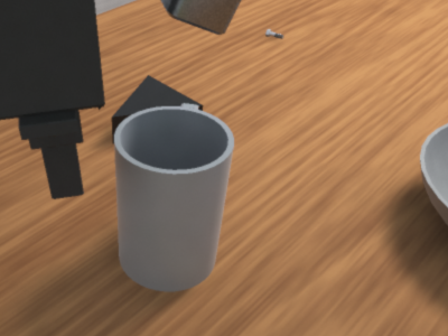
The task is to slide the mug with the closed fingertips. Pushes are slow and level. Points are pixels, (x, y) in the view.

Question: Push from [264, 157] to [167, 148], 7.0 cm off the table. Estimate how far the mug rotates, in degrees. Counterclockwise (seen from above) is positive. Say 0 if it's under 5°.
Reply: 29
